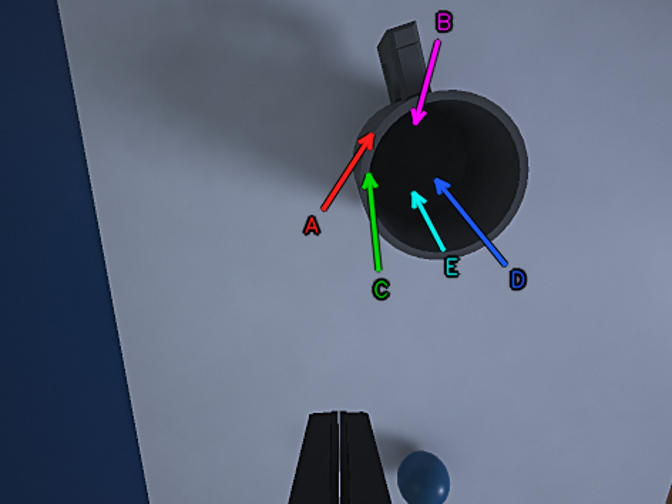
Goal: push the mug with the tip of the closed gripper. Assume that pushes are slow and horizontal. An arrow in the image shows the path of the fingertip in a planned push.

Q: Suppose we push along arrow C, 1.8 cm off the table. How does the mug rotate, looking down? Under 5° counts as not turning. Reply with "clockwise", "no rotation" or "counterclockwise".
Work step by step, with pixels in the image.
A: The push goes from (378, 269) to (368, 175).
In the image, it goes mostly up.
The center of mass is at (419, 156). Projected to the push's height, it's at (414, 153).
The push's line passes left of the center of mass.
Pushing up, left of the center of mass, turns it clockwise.
Answer: clockwise
